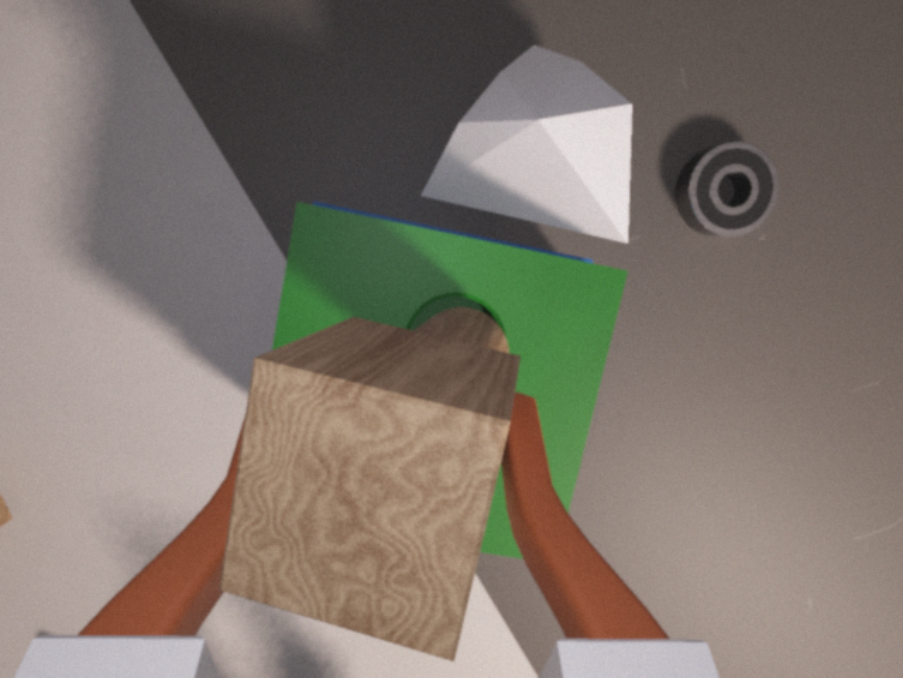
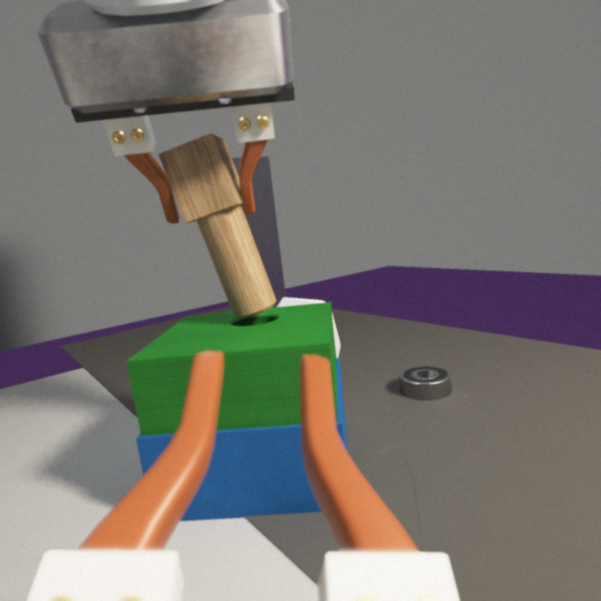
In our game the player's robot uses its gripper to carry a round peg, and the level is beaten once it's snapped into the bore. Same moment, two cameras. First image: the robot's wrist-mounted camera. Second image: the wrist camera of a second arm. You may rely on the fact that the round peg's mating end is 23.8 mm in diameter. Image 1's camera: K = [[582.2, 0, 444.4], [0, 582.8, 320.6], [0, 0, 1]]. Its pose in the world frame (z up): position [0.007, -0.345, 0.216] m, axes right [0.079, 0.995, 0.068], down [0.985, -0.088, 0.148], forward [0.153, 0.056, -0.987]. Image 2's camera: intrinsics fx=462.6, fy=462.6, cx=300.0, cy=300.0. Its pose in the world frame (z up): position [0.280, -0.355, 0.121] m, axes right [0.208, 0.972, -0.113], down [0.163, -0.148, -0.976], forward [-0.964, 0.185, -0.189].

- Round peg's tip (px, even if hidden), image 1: (462, 352)
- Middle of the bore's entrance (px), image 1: (455, 343)
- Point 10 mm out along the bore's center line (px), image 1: (458, 351)
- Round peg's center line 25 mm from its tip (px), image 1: (447, 375)
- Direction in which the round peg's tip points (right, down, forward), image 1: [0.16, -0.14, 0.98]
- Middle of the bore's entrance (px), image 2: (254, 319)
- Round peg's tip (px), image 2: (256, 311)
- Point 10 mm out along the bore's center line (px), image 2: (252, 301)
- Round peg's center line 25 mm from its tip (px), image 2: (239, 267)
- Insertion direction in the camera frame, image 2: [0.11, 0.98, 0.19]
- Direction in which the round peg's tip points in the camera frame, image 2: [0.33, 0.92, 0.20]
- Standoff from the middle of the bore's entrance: 4.6 mm
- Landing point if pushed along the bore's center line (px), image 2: (257, 319)
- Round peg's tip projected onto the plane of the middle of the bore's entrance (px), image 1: (460, 349)
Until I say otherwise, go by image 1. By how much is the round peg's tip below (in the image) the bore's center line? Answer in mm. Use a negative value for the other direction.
1.4
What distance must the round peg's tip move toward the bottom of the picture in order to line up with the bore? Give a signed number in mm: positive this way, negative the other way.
-1.4
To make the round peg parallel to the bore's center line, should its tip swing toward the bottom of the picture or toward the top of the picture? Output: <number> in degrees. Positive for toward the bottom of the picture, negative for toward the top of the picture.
-1
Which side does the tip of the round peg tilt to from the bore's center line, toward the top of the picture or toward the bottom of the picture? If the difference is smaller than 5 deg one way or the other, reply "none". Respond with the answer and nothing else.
none
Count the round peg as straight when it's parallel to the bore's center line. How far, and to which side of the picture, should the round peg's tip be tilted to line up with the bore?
13° to the left
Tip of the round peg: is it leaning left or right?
Right.
